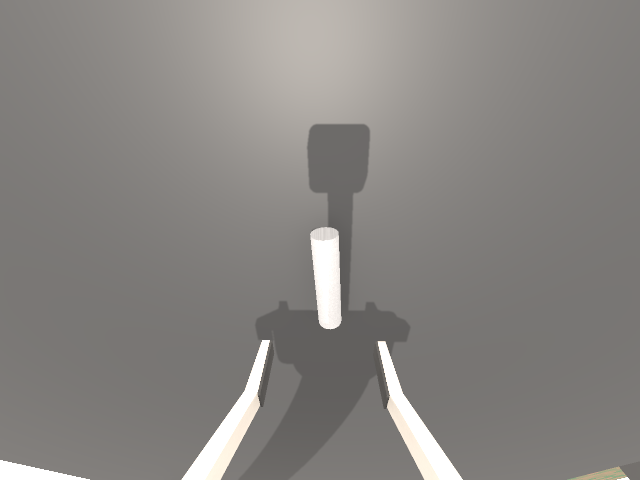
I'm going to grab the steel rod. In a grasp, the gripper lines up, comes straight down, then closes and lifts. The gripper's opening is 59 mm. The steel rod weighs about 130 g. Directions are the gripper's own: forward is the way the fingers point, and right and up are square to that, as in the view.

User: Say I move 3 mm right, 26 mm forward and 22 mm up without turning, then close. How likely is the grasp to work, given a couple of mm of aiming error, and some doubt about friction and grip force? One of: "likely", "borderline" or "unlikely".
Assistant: unlikely

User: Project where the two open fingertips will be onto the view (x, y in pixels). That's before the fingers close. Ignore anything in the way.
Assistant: (281, 287) and (374, 288)

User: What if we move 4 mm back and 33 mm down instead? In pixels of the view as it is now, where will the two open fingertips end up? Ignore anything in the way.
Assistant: (277, 384) and (369, 386)

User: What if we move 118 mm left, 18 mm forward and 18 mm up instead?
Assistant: (88, 300) and (181, 301)

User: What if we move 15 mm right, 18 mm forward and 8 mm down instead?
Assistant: (302, 330) and (390, 331)

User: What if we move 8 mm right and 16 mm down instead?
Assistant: (288, 363) and (383, 364)

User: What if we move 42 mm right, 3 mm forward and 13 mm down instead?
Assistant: (342, 356) and (437, 357)

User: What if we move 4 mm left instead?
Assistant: (265, 346) and (366, 347)

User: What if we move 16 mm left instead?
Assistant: (247, 346) and (347, 347)
